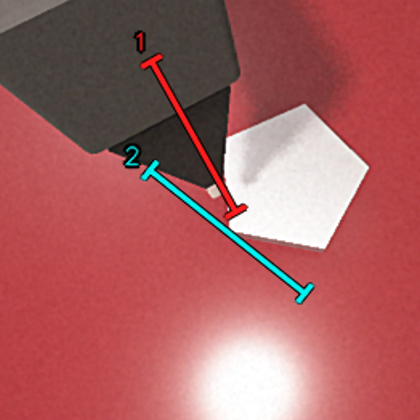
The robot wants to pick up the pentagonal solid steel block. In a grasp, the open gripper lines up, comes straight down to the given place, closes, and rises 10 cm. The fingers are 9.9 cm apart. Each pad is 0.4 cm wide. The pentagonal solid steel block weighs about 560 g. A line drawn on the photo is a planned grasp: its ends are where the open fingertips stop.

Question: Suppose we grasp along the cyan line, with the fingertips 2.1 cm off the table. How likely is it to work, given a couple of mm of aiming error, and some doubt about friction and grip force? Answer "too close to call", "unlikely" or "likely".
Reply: unlikely
